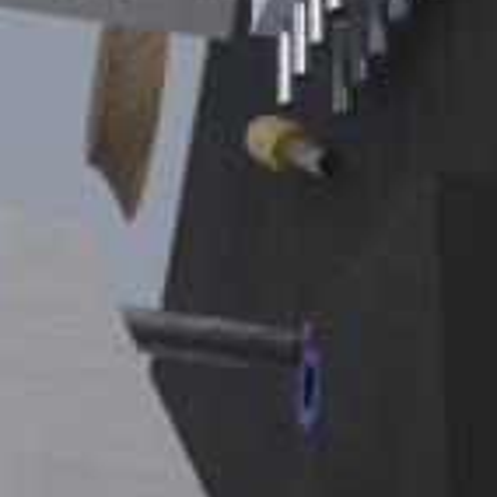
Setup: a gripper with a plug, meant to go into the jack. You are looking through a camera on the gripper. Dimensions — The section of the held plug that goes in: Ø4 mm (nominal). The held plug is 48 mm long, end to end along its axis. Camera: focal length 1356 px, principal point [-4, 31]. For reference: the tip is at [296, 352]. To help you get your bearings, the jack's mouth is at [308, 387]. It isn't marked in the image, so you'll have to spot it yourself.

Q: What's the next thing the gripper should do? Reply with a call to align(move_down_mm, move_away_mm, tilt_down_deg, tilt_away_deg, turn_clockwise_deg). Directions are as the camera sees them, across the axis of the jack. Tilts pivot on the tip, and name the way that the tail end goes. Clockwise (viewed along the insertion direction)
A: align(2.9, -0.5, 0, 0, 0)
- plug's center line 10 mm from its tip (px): [187, 336]
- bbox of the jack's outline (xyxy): [302, 363, 315, 411]
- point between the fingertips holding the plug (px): [23, 286]
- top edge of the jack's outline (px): [311, 363]
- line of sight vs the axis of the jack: 76 degrees
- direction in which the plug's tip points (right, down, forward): [0.99, 0.14, 0.00]
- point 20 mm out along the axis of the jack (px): [88, 354]
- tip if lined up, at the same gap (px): [295, 385]
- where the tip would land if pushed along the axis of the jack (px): [310, 354]
